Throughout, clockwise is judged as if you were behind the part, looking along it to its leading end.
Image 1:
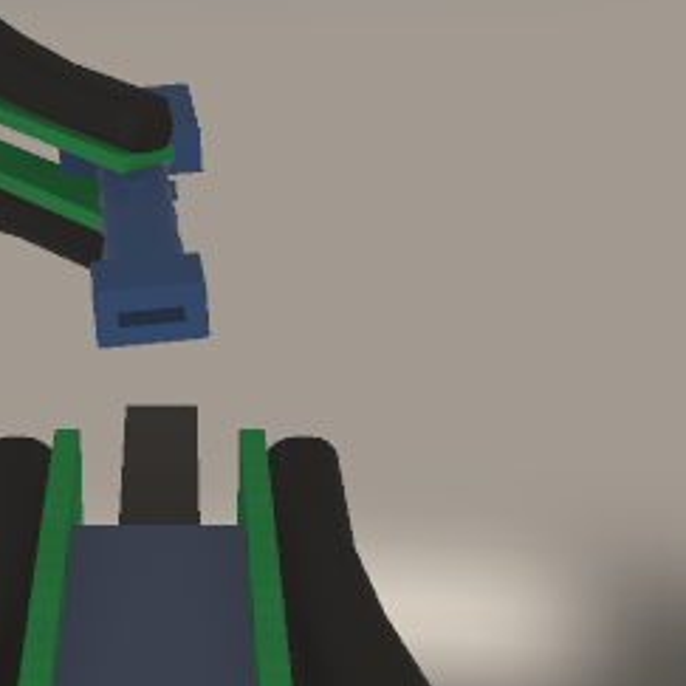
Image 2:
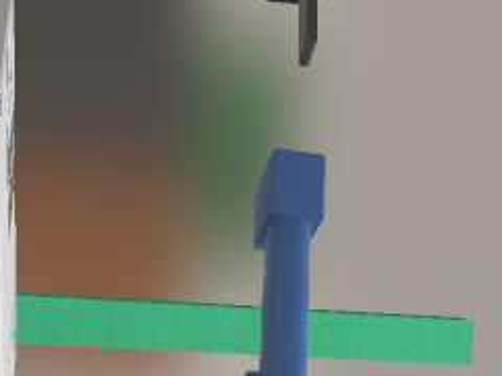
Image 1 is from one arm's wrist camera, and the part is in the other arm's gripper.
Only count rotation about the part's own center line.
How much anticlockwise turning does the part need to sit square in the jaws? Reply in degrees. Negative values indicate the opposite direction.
13
